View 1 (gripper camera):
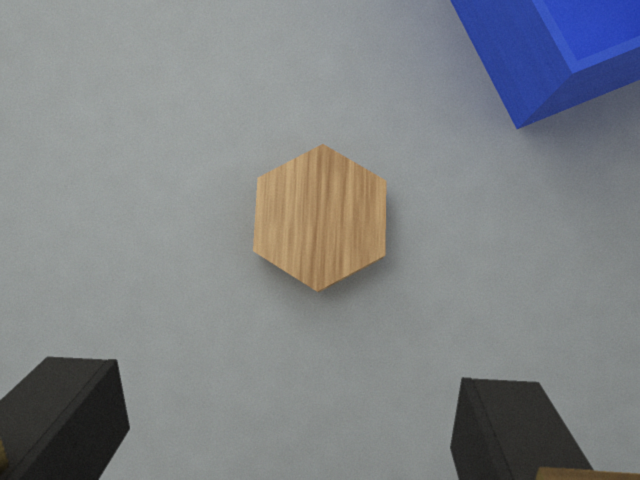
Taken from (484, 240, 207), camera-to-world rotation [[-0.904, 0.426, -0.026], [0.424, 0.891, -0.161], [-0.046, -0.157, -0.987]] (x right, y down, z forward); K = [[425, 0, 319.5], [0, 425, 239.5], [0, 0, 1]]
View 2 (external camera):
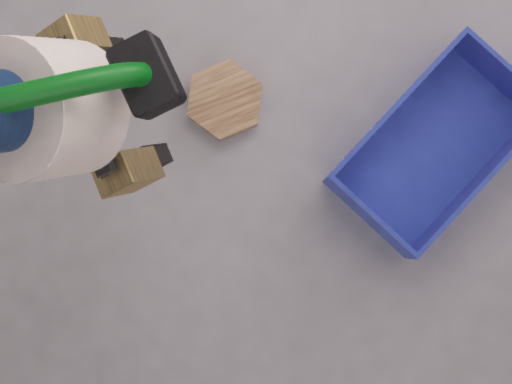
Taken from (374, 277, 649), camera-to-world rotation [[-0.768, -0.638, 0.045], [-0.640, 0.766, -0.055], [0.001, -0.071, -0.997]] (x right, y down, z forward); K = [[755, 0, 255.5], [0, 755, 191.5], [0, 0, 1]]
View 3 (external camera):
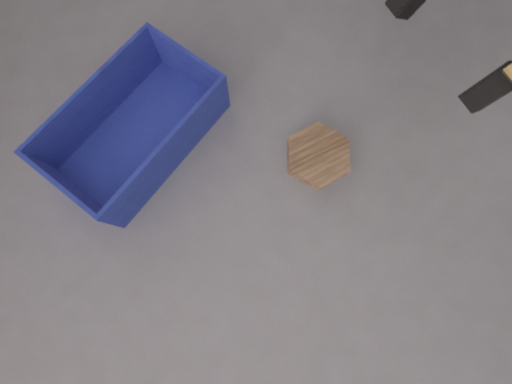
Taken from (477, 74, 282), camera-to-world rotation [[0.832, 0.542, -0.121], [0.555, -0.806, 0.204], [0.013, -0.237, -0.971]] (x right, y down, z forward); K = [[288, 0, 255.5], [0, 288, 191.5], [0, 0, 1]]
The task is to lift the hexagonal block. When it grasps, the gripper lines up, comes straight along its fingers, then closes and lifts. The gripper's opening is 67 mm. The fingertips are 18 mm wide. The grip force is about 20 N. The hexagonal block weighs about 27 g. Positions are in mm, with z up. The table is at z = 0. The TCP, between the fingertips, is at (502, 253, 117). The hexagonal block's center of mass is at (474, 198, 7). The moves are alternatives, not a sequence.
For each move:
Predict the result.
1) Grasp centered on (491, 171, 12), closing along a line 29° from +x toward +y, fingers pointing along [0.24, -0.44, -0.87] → It slips out as the fingers close.
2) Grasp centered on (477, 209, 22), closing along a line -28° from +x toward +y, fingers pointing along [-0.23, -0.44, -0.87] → The fingers miss it, and close on air.
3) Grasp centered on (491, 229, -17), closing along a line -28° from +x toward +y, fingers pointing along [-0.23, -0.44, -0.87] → A finger hits the table on the way in.
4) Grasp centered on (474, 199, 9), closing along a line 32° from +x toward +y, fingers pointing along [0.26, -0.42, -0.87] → It's held firmly, and lifts cleanly.
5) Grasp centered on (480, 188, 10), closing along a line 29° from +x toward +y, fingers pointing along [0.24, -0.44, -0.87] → It's held firmly, and lifts cleanly.
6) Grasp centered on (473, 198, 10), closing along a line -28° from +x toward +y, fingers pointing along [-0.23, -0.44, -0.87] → It's held firmly, and lifts cleanly.
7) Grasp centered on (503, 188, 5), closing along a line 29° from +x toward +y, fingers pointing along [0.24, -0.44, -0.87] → A finger hits the hexagonal block on the way in.
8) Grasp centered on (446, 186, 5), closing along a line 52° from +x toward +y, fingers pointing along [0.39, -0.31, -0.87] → A finger hits the hexagonal block on the way in.
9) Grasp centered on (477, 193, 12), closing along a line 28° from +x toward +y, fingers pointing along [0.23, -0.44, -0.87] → It's held firmly, and lifts cleanly.
